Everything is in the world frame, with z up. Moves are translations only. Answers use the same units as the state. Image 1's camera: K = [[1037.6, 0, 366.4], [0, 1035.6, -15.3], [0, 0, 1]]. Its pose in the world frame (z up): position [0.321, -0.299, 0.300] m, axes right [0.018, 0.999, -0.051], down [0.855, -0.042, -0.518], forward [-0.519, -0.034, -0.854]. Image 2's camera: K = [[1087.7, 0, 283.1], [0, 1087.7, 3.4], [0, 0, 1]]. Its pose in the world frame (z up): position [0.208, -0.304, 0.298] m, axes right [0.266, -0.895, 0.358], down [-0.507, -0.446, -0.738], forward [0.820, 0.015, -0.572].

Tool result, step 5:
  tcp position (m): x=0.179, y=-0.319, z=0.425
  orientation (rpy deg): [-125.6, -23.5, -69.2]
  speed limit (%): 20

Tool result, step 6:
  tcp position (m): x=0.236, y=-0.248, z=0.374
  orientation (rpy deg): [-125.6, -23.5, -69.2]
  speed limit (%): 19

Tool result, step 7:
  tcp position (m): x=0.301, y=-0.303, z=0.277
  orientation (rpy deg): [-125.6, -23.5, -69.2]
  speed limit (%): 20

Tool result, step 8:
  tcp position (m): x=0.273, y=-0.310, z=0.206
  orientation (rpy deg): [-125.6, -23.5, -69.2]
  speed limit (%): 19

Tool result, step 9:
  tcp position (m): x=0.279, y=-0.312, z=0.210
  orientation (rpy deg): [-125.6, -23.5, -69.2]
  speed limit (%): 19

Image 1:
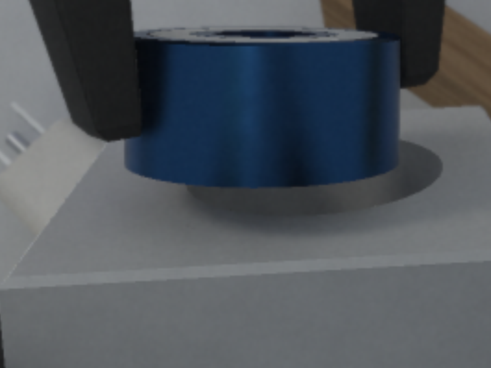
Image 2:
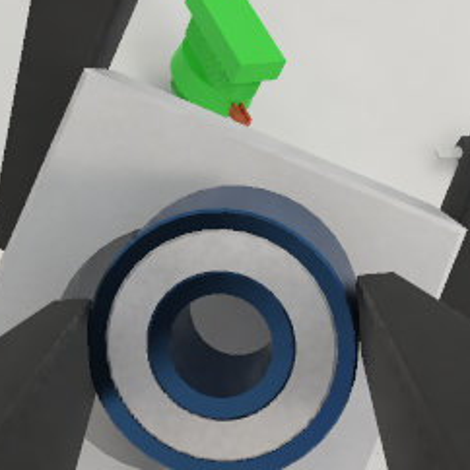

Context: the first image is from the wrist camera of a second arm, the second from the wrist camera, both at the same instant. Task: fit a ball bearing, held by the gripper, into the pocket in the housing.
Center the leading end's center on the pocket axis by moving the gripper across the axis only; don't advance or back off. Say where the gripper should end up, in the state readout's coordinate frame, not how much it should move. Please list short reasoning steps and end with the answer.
Now at x=0.279, y=-0.312, z=0.210
Move by x=-0.005, y=0.004, z=-0.006
x: 0.279 - 0.005 = 0.274
y: -0.312 + 0.004 = -0.308
z: 0.210 - 0.006 = 0.204
=> x=0.274, y=-0.308, z=0.204
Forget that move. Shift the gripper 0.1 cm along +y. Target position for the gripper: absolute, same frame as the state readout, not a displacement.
x=0.279, y=-0.311, z=0.210
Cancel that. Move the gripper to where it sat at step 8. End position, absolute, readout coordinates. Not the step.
x=0.273, y=-0.310, z=0.206
